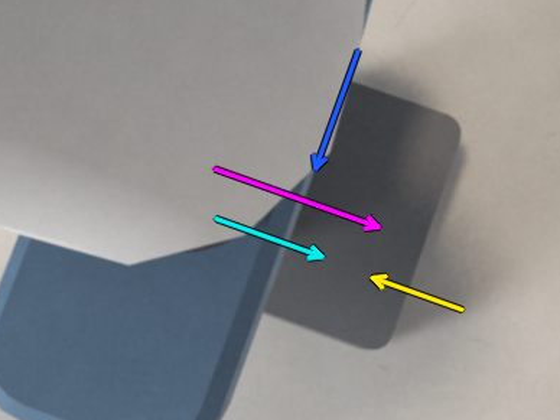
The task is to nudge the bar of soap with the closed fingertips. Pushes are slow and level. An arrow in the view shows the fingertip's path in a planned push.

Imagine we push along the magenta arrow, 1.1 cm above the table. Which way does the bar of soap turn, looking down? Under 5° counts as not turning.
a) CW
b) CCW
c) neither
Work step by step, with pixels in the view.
The push goes from (215, 169) to (378, 226).
In the view, it goes mostly right.
The center of mass is at (347, 215).
The push's line passes through the center of mass.
Pushing right, through the center of mass, slides it with almost no turn.
Answer: c
